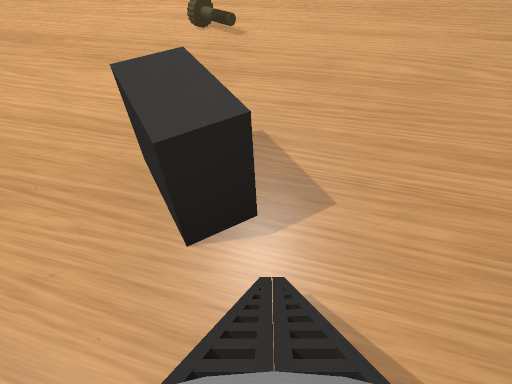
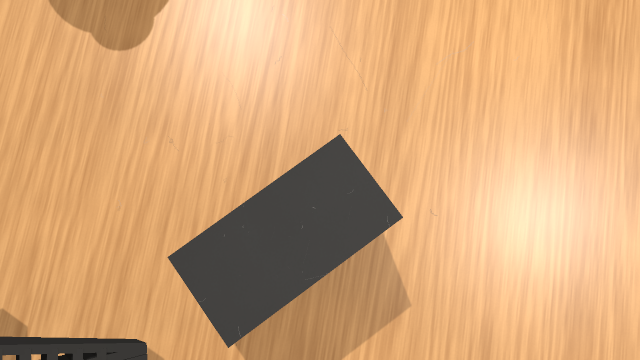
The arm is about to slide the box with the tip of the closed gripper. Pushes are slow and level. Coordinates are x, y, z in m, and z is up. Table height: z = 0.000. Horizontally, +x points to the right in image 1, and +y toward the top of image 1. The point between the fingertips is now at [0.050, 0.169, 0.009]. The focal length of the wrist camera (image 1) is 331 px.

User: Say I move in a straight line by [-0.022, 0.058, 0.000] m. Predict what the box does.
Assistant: It slides, and turns counterclockwise by about 10° (seen from above).

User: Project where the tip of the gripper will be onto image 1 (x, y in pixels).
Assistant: [222, 188]

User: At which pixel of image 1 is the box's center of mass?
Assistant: [184, 141]
